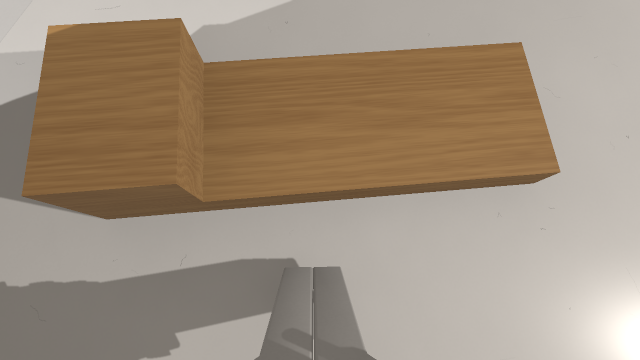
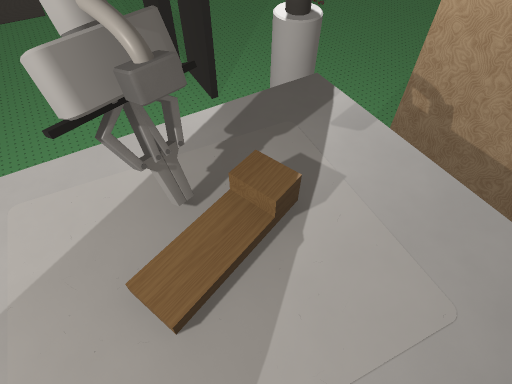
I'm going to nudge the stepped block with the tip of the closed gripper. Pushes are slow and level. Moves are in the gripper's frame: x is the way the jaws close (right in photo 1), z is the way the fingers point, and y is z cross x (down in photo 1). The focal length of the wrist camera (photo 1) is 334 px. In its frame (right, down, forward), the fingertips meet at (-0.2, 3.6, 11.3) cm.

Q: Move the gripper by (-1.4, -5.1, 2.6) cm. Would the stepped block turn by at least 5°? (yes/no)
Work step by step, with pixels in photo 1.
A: The push goes from (312, 287) to (273, 131).
In photo 1, it goes mostly up.
The center of mass is at (274, 125). Projected to the push's height, it's at (276, 130).
The push's line passes through the center of mass.
Pushing up, through the center of mass, slides it with almost no turn.
Answer: no

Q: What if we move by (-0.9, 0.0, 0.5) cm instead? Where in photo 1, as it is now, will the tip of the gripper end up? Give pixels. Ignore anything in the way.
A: (287, 281)

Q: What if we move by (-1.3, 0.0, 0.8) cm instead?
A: (276, 276)

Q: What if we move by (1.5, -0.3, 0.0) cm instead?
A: (356, 277)

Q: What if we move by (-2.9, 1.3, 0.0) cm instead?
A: (229, 322)

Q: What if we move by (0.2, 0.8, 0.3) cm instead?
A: (320, 305)

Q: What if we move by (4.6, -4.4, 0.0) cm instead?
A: (456, 156)
